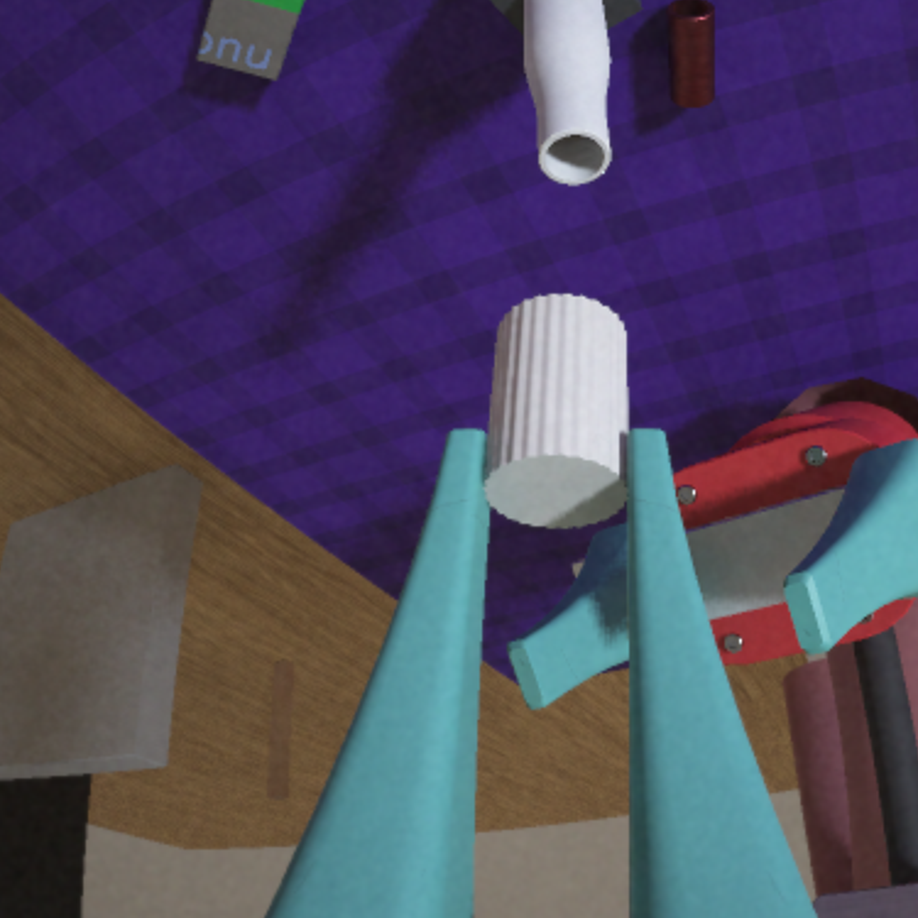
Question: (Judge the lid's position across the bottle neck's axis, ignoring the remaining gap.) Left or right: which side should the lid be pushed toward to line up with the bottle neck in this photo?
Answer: right

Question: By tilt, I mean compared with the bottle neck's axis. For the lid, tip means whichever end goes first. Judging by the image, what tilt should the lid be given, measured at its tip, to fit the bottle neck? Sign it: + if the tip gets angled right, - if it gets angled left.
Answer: -4.2°

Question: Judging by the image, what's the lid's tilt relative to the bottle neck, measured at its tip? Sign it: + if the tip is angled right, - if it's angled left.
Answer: 4.2°

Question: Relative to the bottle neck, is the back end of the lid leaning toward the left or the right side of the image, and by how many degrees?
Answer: Toward the left side, 4.2 degrees

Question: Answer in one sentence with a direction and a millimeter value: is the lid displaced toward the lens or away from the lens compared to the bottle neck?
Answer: It is displaced 2.1 mm away from the lens.

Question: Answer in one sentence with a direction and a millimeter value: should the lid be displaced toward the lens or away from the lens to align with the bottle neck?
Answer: It should be displaced 2.1 mm toward the lens.
